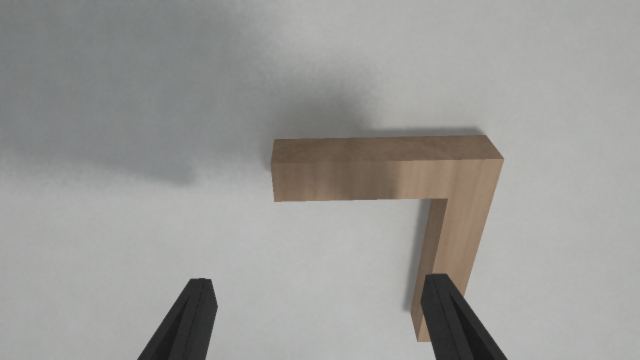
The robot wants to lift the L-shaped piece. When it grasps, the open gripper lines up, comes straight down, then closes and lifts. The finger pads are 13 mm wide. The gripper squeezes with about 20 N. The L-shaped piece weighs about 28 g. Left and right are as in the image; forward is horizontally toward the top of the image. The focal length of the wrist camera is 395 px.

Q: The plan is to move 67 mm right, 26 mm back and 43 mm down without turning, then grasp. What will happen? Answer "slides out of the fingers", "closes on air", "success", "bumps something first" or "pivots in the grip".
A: success
